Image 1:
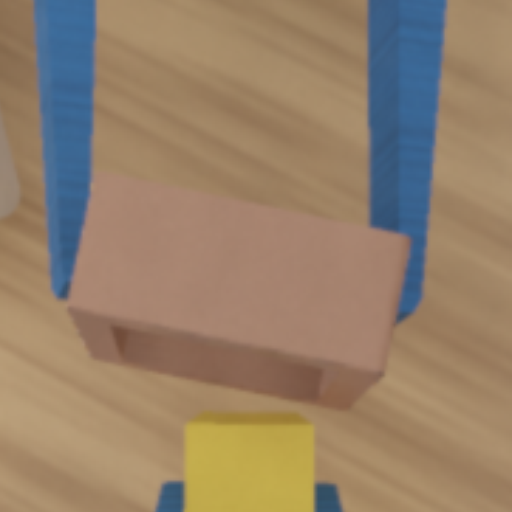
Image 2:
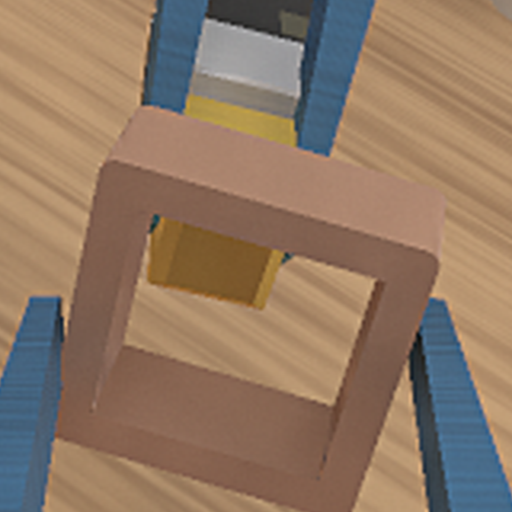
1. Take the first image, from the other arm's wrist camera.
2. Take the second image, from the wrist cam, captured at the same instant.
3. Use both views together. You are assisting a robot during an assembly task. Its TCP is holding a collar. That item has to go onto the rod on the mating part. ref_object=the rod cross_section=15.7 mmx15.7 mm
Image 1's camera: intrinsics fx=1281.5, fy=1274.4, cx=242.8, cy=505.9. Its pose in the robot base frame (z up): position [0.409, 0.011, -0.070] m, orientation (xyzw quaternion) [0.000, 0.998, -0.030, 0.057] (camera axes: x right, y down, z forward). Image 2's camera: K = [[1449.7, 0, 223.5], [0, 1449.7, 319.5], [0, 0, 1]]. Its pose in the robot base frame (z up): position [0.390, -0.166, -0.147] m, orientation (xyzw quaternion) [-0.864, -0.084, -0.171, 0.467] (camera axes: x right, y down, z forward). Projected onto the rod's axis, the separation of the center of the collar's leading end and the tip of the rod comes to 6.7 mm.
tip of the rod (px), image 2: [221, 257]
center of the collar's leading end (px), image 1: [222, 366]
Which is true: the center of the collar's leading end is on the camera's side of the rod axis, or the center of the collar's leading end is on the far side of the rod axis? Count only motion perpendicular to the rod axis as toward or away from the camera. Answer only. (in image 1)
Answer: camera's side
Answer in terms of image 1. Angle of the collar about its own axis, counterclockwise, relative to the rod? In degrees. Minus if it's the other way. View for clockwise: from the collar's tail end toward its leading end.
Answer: 3
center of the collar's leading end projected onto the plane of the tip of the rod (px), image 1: [221, 417]
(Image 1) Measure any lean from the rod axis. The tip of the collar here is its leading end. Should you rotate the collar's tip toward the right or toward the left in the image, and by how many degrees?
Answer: Toward the right, 11°
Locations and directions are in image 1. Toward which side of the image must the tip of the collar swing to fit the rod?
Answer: Right
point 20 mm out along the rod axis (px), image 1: [251, 271]
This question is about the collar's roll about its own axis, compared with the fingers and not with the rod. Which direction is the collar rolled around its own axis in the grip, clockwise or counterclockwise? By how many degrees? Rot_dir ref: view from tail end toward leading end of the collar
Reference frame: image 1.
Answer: 13 degrees clockwise
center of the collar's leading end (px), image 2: [254, 282]
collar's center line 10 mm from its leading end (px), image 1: [237, 290]
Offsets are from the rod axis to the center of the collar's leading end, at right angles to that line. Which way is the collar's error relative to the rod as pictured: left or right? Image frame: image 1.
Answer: Left
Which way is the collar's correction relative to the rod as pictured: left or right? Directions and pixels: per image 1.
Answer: Right
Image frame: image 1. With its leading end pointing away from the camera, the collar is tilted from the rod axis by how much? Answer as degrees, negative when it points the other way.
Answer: 5
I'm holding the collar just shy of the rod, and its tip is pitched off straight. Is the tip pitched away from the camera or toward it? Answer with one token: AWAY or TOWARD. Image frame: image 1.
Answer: AWAY
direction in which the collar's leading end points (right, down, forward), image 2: [0.17, -0.49, 0.85]
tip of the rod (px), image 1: [250, 420]
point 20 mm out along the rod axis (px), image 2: [219, 357]
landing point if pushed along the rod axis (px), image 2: [253, 251]
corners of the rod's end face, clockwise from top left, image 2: [188, 208], [279, 230], [253, 304], [164, 283]
